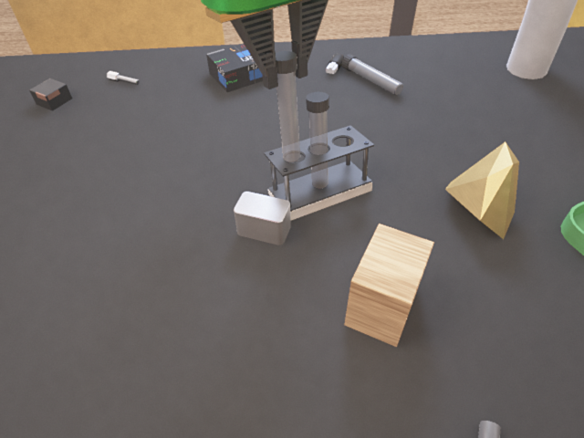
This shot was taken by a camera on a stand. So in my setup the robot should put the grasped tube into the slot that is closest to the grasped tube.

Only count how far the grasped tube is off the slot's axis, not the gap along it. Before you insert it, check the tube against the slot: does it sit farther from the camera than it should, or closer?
Closer

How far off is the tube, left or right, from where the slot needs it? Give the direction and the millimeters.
2.2 mm left

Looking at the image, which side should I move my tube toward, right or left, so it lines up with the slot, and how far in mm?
Right, 2.2 mm
